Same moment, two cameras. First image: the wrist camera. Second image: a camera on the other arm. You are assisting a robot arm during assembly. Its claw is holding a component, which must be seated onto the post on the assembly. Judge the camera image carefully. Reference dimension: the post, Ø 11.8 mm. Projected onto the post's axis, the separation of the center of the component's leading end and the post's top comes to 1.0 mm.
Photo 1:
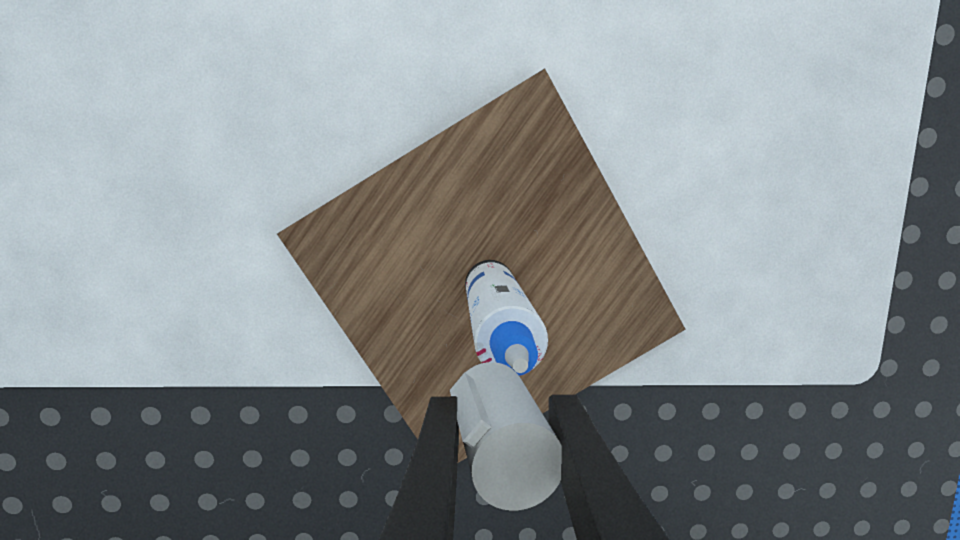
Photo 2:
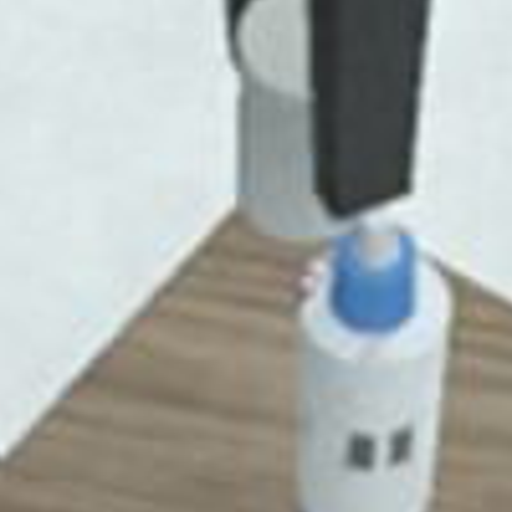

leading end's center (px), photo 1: x=488, y=396
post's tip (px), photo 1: x=520, y=365
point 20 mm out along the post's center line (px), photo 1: x=534, y=402
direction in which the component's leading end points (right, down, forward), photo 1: [-0.16, -0.18, 0.97]
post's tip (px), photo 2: x=377, y=217
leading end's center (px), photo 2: x=301, y=187
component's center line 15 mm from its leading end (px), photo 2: x=307, y=117
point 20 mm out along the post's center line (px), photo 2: x=383, y=110
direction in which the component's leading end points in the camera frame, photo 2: [0.02, 0.57, 0.82]
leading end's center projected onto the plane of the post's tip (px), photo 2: x=301, y=192
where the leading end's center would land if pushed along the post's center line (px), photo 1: x=488, y=394
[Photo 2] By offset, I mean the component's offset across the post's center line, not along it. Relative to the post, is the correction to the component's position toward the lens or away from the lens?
Toward the lens
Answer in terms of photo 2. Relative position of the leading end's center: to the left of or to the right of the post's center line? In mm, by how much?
left, 9.5 mm
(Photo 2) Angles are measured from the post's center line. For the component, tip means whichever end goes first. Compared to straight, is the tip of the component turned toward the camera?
No
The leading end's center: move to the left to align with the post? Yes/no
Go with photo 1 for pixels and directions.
no
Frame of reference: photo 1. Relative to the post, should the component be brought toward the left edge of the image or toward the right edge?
It should be brought toward the right edge.
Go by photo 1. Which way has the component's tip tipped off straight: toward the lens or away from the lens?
Toward the lens, by 2°.
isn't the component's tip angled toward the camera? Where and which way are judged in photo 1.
yes
